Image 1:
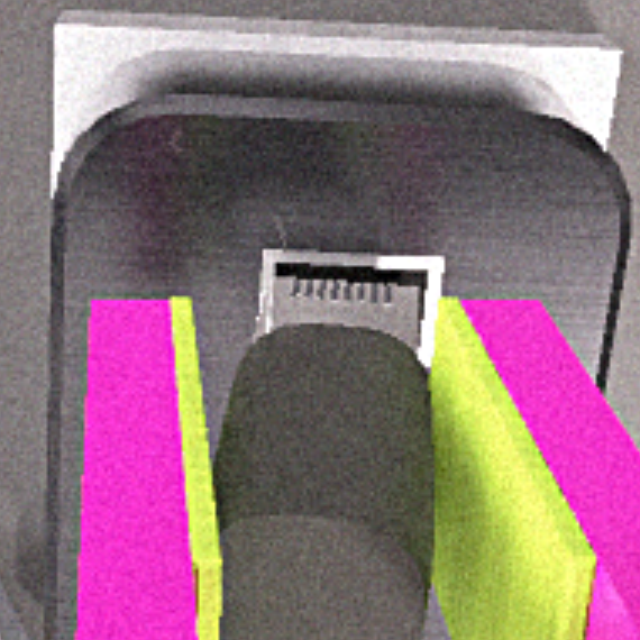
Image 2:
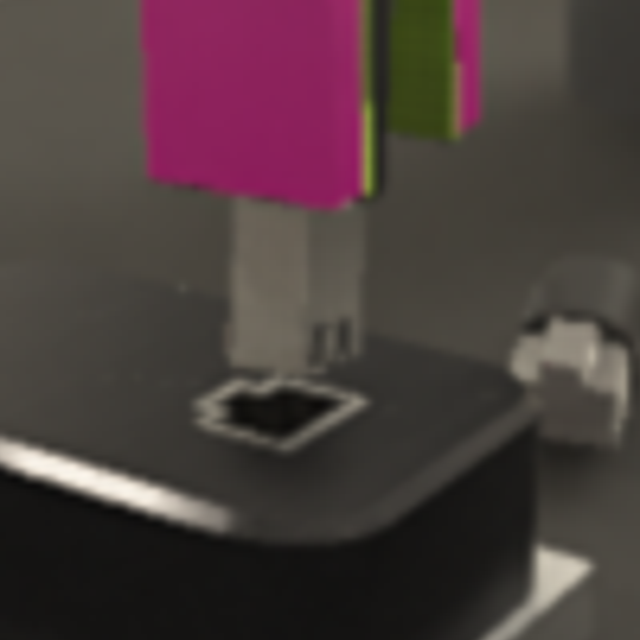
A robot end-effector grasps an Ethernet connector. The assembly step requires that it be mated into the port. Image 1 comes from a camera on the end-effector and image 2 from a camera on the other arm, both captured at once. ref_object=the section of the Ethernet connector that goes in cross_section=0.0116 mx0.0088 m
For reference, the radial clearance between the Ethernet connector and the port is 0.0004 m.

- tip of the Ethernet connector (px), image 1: (341, 319)
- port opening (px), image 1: (348, 307)
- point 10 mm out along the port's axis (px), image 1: (358, 357)
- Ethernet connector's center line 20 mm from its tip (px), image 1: (327, 442)
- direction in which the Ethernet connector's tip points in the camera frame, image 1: [0.18, -0.40, 0.90]
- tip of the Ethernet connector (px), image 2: (296, 362)
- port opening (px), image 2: (282, 412)
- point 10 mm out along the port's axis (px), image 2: (284, 301)
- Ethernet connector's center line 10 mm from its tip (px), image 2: (301, 248)
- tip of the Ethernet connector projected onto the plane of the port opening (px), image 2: (295, 411)
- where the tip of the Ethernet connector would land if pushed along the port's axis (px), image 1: (337, 298)

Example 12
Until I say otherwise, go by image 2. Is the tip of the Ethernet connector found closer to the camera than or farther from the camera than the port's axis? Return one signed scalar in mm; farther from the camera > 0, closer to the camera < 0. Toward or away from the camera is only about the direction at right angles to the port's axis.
+0.5

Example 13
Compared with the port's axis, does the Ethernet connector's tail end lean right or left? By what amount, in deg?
1 degree right

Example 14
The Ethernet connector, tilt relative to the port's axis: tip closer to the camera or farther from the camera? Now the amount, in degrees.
7 degrees closer

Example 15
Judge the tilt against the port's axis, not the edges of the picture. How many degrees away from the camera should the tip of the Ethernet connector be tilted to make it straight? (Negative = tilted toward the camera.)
7°

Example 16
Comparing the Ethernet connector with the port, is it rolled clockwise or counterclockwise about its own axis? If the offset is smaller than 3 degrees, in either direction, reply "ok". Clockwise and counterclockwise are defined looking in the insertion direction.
ok
